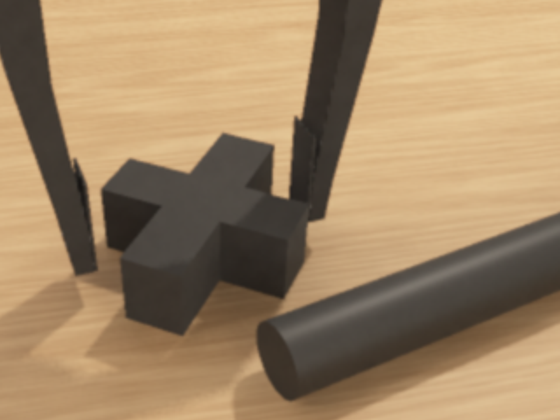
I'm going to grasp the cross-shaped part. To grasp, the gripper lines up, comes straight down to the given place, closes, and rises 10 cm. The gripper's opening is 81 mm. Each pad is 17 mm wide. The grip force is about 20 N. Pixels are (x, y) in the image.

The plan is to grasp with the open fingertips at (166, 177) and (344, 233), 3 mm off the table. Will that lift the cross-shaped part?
Yes.
